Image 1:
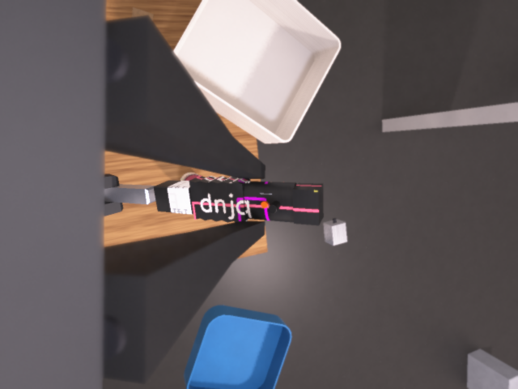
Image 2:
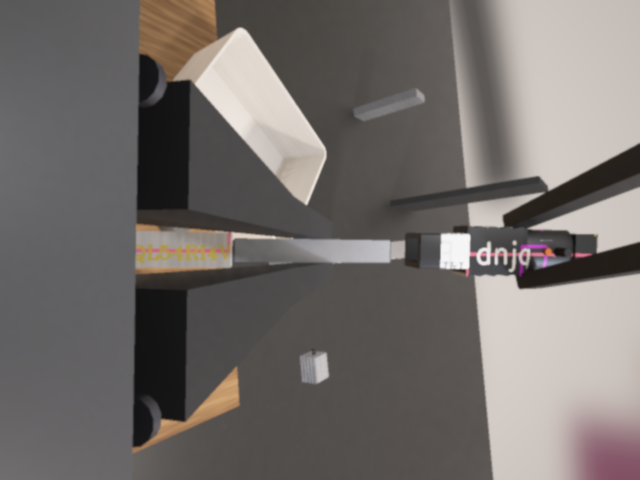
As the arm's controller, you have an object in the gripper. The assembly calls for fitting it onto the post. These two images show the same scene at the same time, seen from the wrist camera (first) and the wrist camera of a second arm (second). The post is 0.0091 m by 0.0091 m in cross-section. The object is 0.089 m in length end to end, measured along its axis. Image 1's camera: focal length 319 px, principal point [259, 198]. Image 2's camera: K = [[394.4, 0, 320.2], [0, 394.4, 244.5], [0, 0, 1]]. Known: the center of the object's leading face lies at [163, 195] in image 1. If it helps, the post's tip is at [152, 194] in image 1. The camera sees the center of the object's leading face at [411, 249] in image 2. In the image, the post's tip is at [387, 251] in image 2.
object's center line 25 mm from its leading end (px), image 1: [201, 197]
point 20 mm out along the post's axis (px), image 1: [181, 196]
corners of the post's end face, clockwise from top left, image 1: [147, 190], [155, 187], [157, 199], [149, 202]
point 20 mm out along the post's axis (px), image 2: [431, 251]
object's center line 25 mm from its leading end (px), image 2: [464, 250]
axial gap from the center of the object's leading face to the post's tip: 9.7 mm
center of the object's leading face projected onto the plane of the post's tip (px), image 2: [390, 249]
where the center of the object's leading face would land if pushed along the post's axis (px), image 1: [149, 194]
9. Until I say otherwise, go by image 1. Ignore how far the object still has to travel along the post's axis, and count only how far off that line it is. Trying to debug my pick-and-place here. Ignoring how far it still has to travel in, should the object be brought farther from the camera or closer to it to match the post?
Farther
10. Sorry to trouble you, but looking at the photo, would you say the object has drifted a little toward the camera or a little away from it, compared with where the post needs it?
toward
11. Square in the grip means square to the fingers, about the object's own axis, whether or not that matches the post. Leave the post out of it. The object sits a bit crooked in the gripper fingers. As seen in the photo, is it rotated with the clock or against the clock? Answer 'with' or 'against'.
against
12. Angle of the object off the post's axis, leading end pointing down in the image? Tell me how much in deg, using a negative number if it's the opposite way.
0
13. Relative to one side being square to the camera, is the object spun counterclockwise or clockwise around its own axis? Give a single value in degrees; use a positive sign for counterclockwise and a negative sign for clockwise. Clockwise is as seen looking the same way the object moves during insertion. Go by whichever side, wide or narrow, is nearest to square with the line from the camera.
19
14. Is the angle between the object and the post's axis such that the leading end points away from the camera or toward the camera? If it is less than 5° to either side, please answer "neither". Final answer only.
neither
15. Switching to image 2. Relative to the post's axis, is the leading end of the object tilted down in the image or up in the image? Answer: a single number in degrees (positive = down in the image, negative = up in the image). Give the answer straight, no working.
0
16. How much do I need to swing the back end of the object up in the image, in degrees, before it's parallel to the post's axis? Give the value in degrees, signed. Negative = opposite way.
0
